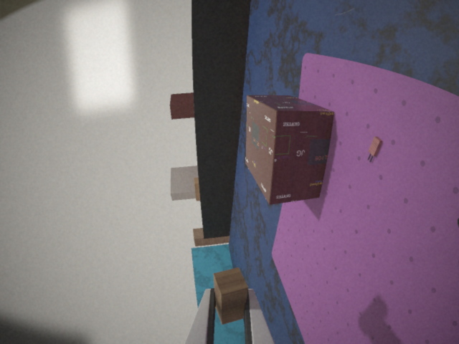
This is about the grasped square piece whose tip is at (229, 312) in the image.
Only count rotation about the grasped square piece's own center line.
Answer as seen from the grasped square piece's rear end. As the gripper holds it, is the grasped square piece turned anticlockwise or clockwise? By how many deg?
anticlockwise, 19°
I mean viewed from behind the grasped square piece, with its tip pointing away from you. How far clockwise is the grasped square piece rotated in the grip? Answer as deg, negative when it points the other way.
-19
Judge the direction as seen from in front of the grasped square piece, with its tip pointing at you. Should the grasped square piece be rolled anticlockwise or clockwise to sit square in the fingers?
anticlockwise
